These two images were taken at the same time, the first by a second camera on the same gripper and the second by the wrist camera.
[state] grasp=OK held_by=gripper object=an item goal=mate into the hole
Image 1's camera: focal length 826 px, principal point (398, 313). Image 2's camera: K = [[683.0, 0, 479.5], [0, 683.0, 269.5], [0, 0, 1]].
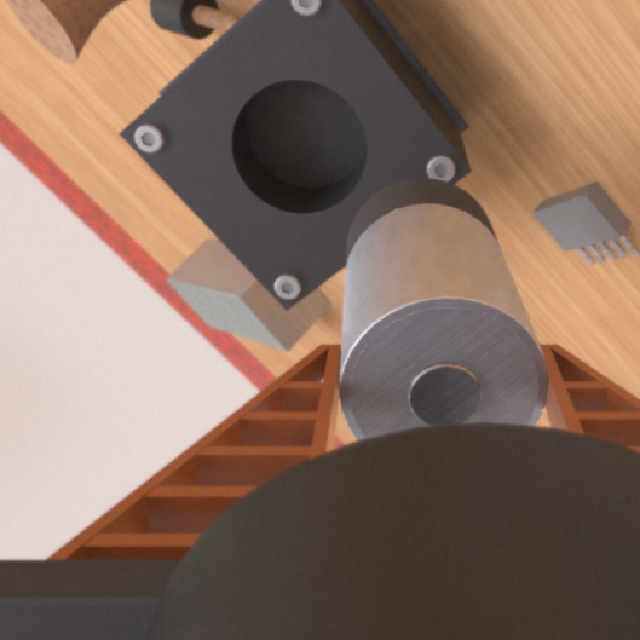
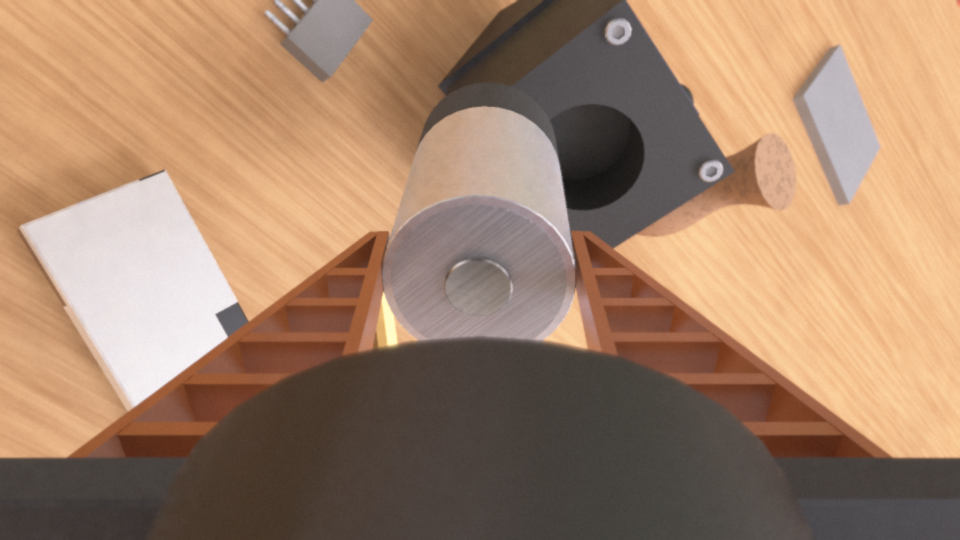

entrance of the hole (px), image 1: (299, 149)
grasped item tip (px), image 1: (420, 249)
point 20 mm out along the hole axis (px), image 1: (289, 171)
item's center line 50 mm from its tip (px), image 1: (438, 358)
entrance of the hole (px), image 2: (587, 159)
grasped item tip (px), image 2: (488, 148)
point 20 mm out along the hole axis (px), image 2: (597, 189)
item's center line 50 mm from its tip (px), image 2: (480, 251)
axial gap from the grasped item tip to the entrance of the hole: 28.9 mm
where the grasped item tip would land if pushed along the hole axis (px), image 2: (487, 109)
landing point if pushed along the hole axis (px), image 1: (417, 207)

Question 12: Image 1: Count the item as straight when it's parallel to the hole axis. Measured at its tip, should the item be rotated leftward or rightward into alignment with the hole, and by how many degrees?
Rightward, 2.2°

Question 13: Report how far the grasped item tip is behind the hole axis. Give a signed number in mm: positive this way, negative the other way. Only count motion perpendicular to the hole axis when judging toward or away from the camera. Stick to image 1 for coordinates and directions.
10.2

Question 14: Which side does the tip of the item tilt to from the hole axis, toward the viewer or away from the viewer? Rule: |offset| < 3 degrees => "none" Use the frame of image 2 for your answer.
none

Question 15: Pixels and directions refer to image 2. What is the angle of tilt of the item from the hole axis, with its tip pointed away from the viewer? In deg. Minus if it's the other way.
1.0
